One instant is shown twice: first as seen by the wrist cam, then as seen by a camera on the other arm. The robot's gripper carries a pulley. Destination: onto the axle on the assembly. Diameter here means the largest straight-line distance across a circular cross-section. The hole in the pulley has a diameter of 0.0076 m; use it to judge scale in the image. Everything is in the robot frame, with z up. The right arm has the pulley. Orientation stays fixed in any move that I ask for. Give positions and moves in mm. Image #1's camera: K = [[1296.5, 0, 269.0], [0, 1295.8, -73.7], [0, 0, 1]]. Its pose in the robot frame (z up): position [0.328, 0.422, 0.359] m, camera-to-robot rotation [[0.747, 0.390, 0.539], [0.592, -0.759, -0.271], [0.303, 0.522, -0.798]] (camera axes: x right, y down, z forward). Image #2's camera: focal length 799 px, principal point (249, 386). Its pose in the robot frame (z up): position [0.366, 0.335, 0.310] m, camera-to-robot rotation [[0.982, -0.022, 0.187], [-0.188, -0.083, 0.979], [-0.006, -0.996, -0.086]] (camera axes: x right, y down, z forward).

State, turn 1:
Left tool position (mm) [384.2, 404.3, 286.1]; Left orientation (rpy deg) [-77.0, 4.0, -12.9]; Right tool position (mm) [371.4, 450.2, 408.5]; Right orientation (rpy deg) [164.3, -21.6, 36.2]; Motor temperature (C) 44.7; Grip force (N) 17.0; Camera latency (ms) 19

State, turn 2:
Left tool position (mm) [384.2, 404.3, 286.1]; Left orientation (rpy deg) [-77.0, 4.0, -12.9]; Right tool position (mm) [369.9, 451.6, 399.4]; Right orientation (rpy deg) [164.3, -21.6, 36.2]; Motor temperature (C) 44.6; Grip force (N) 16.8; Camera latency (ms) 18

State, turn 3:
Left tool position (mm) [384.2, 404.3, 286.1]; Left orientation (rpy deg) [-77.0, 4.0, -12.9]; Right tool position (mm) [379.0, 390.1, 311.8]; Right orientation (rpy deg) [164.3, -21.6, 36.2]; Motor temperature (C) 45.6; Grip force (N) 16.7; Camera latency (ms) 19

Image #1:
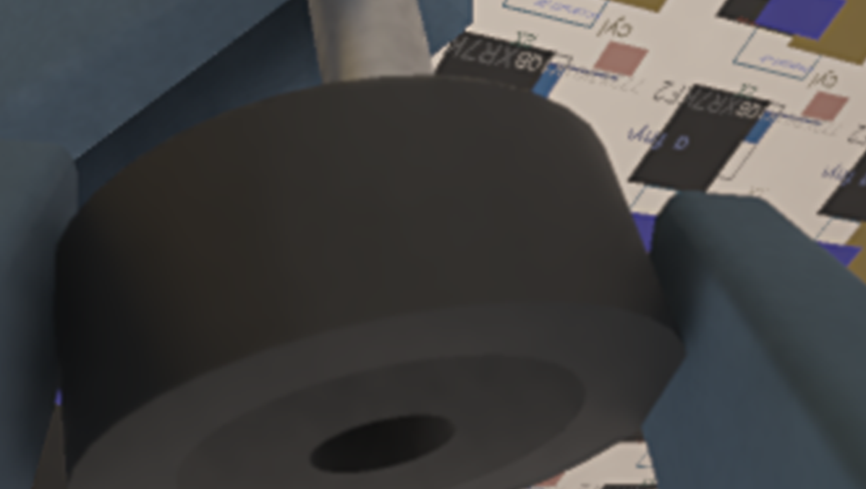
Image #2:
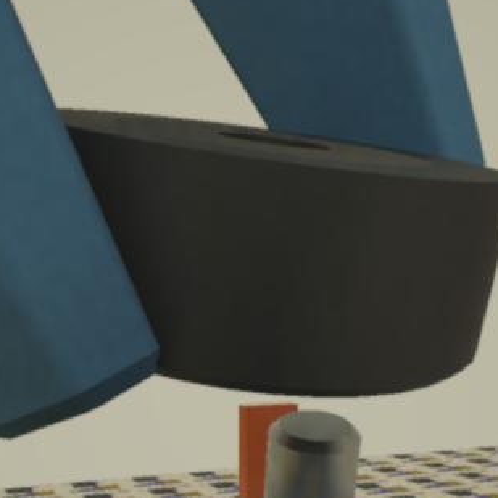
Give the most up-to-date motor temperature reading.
45.6 C

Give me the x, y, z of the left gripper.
[384.2, 404.3, 286.1]
